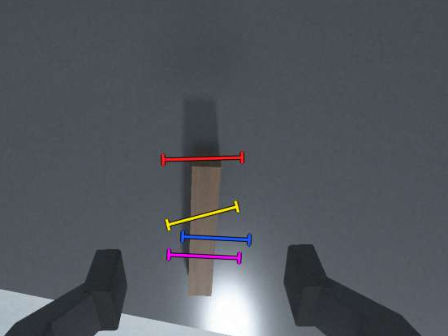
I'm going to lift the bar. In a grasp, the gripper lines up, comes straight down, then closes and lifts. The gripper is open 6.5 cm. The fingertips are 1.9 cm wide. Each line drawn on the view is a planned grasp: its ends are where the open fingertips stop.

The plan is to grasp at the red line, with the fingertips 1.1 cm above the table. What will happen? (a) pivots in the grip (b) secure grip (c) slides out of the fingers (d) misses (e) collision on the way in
b
